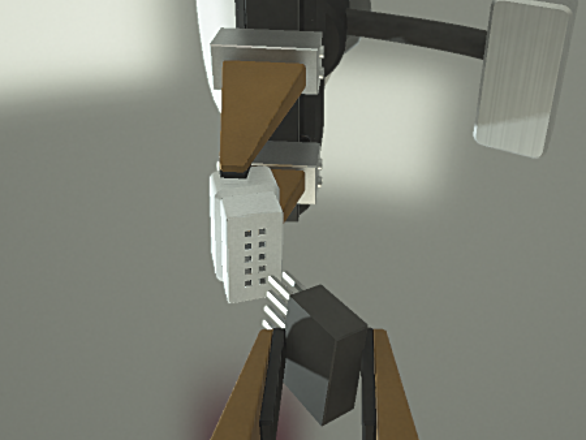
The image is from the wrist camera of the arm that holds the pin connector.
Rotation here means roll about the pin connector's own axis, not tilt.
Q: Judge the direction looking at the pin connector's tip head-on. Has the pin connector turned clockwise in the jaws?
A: No
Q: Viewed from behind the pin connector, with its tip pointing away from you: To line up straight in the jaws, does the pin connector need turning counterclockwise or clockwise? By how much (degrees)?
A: Counterclockwise, 10 degrees
